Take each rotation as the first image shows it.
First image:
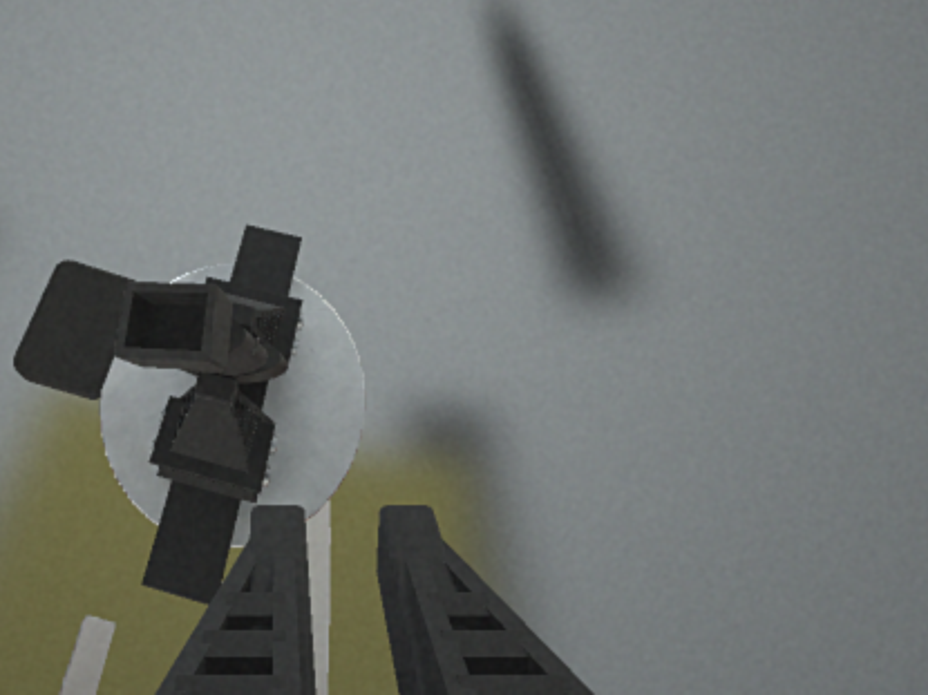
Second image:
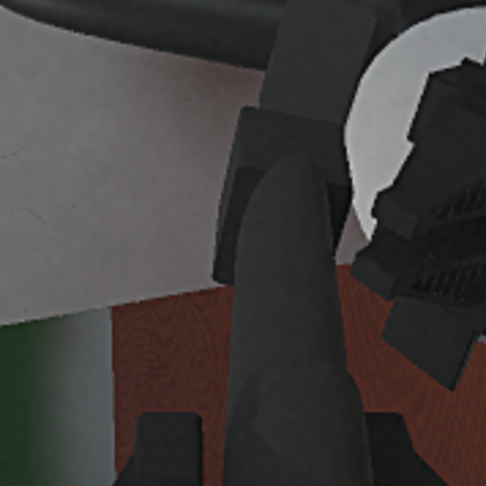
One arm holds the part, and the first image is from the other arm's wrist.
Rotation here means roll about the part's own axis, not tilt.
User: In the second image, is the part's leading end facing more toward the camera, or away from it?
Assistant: Away
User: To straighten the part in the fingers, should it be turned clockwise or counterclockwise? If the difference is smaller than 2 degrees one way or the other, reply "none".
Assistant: Clockwise
